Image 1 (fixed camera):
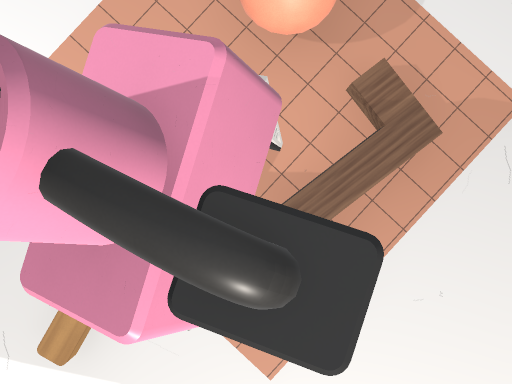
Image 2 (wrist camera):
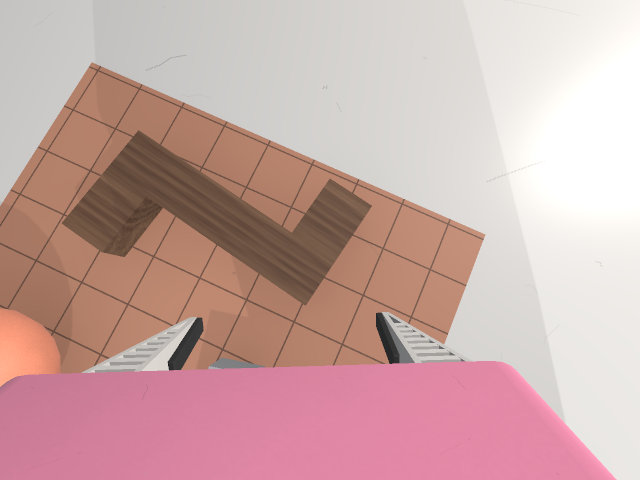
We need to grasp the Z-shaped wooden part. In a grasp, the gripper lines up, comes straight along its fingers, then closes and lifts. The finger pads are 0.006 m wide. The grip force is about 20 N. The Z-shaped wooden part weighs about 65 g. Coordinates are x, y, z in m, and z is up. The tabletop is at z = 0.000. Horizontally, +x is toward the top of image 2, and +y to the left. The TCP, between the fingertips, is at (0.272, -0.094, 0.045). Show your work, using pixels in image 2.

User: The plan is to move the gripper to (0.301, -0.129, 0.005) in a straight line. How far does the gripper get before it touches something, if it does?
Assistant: Path of the gripper's tip: (290, 321) to (358, 261)
Height above the table: 0.045 m to 0.005 m
After 0.039 m, a finger hits the Z-shaped wooden part at (264, 277).
Answer: About 0.039 m
